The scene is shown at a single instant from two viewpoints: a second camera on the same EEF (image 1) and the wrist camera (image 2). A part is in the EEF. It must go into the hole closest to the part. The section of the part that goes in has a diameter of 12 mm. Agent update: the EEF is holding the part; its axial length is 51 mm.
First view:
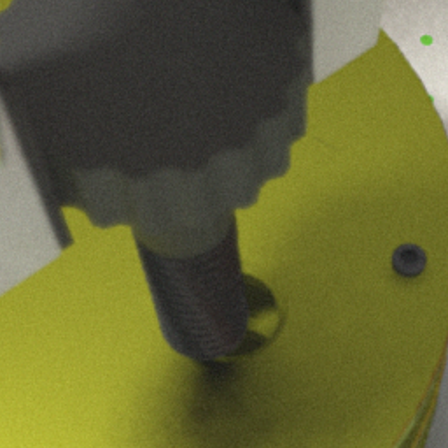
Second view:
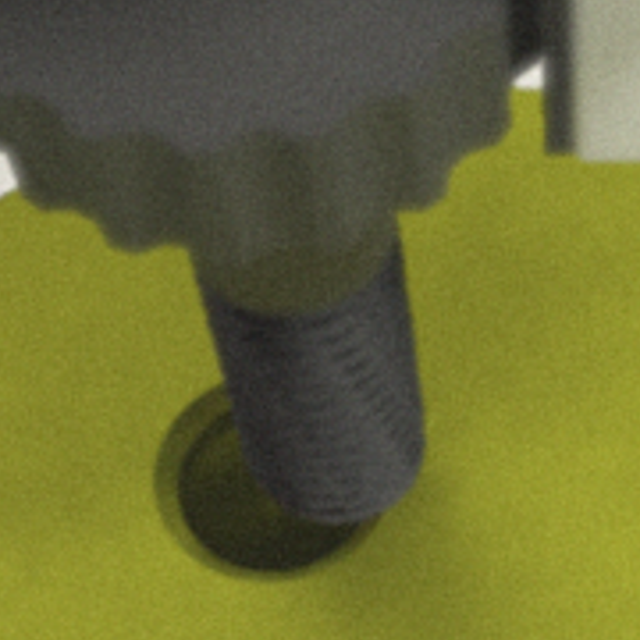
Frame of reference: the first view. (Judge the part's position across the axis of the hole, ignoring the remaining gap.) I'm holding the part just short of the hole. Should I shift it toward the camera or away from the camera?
I should shift it away from the camera.

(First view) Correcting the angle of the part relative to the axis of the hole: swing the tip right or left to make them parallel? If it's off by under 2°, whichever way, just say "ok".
ok

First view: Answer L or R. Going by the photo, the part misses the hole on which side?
L

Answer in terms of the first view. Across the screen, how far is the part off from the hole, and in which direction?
3.6 mm to the left
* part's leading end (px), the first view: [204, 322]
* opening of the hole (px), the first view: [229, 308]
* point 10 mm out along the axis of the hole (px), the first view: [223, 269]
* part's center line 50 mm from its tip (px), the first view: [148, 51]
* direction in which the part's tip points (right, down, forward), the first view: [0.00, 0.35, 0.94]
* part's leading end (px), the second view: [337, 446]
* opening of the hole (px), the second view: [273, 474]
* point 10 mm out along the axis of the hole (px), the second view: [252, 396]
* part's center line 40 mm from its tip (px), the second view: [252, 42]
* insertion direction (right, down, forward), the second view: [0.00, 0.35, 0.94]
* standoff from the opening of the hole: 2.4 mm
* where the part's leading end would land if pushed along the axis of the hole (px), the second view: [341, 464]
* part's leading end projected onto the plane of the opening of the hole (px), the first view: [206, 331]
